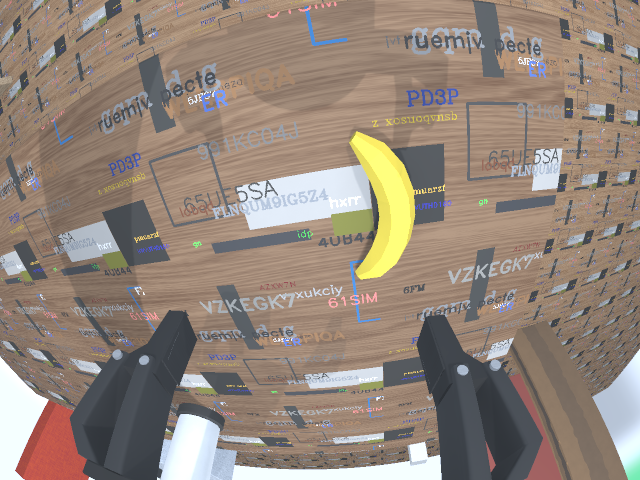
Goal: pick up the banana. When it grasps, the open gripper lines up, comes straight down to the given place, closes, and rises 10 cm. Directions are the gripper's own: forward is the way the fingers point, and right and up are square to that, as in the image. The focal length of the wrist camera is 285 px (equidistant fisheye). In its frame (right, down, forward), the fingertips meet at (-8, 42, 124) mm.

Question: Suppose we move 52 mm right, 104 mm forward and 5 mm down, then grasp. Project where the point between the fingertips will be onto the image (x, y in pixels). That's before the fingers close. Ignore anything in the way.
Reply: (380, 231)

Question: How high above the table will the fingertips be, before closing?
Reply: 9 mm

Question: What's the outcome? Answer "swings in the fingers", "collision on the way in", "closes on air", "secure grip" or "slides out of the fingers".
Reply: secure grip
